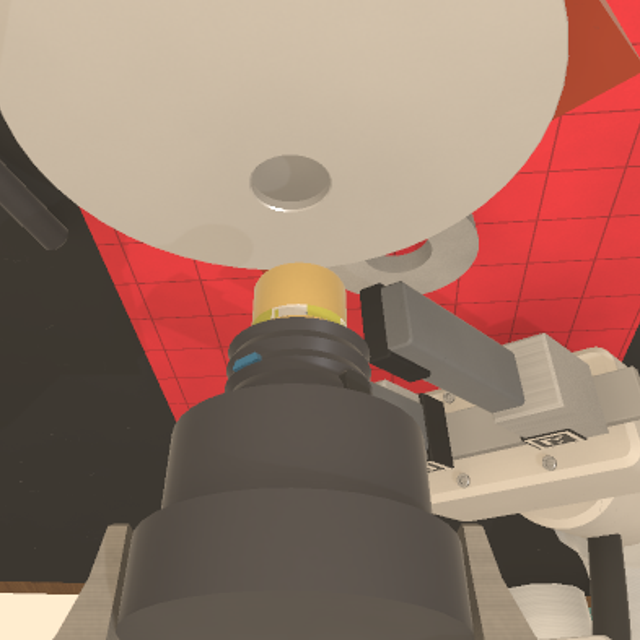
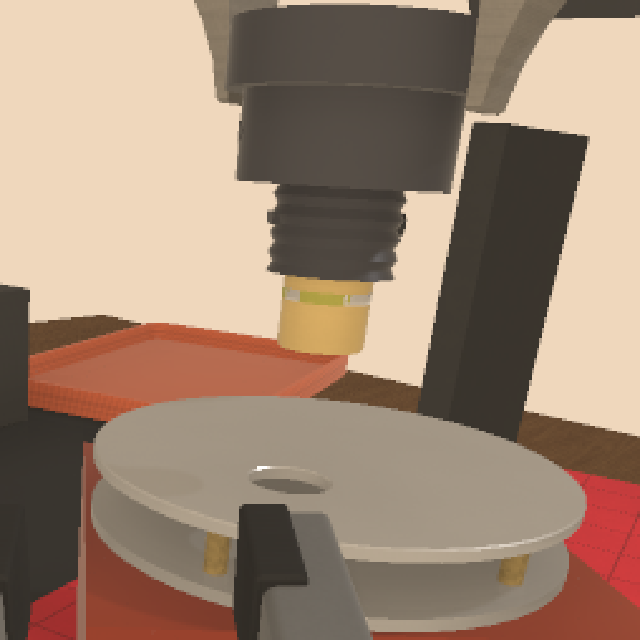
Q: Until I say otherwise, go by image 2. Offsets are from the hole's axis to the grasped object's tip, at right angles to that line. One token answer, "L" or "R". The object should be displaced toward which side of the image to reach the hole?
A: L
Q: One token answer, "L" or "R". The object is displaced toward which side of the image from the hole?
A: R
